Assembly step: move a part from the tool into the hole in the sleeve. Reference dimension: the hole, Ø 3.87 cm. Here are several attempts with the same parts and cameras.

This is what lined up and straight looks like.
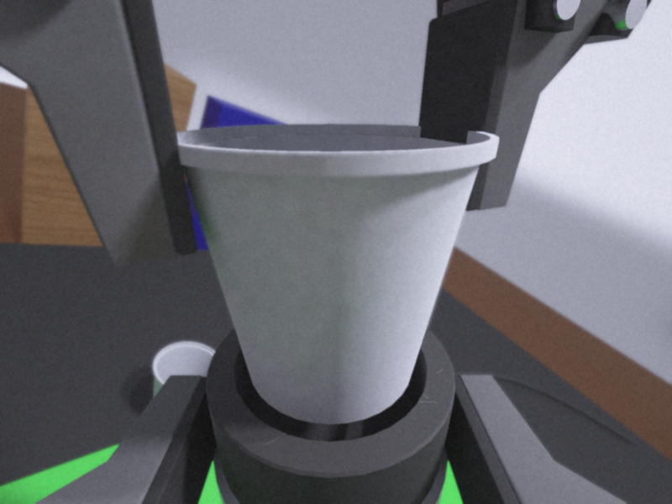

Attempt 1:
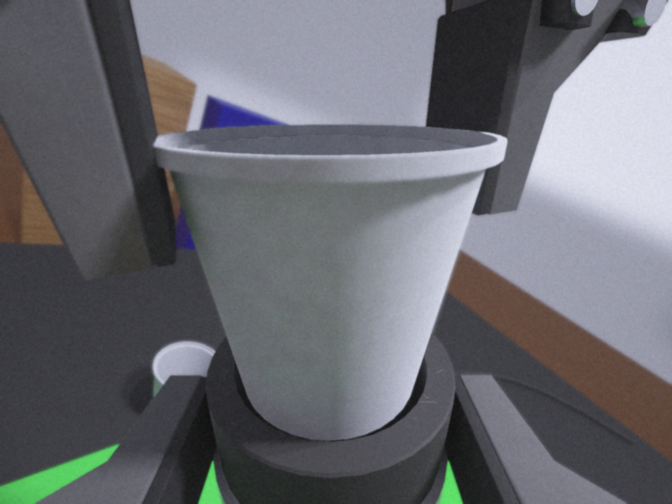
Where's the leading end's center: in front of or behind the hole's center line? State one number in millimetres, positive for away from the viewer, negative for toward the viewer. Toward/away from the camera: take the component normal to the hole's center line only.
-3
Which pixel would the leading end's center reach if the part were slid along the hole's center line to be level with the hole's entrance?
(329, 364)
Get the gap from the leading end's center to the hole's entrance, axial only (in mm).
0 mm

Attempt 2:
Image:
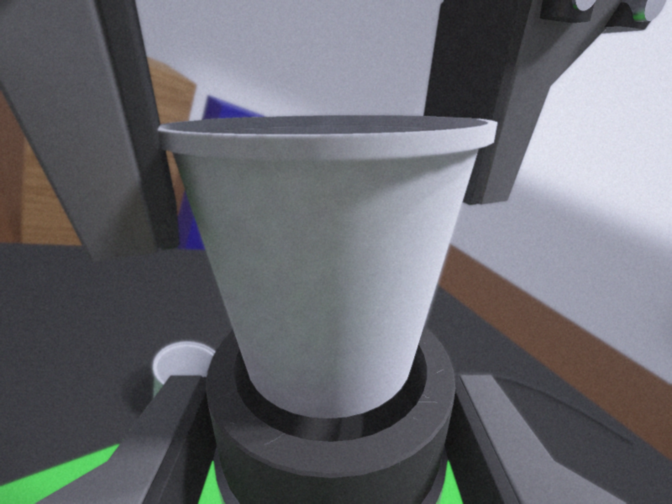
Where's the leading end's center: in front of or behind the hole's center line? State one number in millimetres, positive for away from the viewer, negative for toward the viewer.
0
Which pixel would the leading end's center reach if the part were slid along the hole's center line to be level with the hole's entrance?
(329, 355)
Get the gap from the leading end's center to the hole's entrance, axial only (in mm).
2 mm

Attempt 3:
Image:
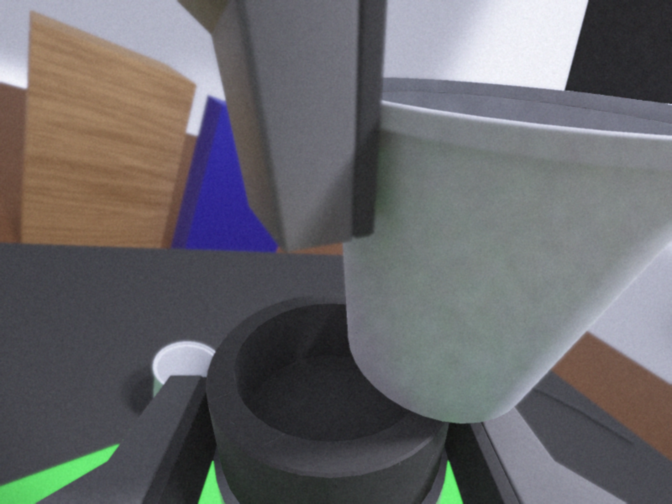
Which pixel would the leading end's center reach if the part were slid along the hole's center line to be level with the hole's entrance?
(429, 363)
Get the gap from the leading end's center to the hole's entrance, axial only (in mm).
5 mm

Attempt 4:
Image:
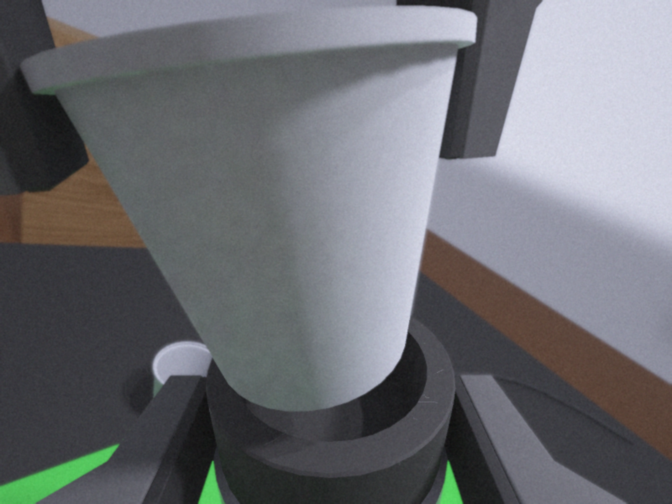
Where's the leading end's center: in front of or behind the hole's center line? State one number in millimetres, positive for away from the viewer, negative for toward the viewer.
-5
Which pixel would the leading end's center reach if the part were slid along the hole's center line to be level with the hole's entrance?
(313, 372)
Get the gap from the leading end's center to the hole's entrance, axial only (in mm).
10 mm

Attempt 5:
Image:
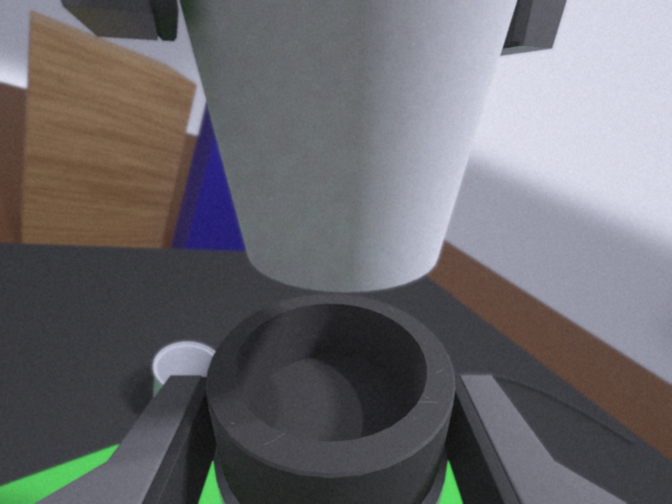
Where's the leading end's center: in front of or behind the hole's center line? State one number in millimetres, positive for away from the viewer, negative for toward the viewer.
1
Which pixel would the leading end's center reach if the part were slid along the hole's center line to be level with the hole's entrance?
(340, 352)
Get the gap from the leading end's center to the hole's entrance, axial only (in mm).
24 mm

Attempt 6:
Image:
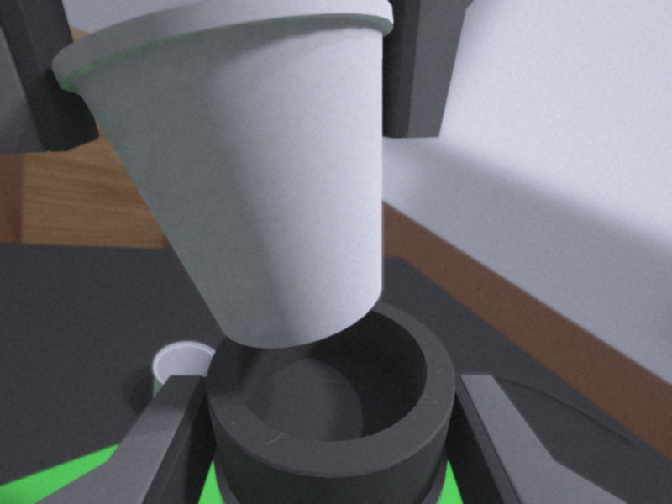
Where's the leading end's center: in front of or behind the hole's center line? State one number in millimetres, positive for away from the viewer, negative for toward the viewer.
5
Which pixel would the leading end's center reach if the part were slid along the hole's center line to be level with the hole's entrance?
(302, 341)
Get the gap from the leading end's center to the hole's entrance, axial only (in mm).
12 mm

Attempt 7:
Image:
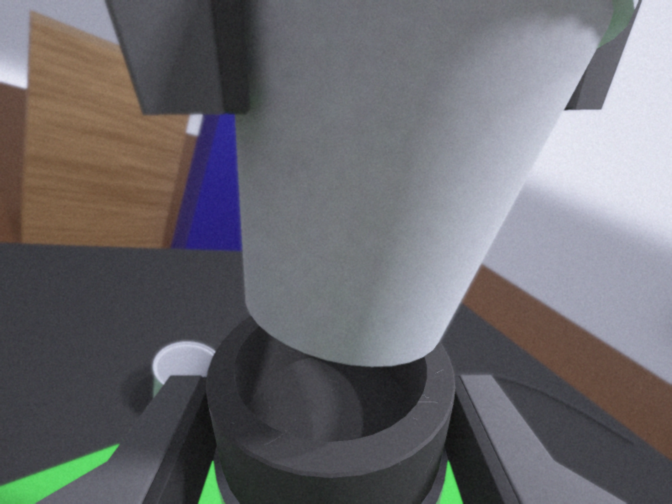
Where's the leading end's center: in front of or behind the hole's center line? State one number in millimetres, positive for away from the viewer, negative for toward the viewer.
-5
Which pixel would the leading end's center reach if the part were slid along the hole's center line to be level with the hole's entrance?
(342, 374)
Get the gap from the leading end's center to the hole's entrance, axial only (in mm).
16 mm
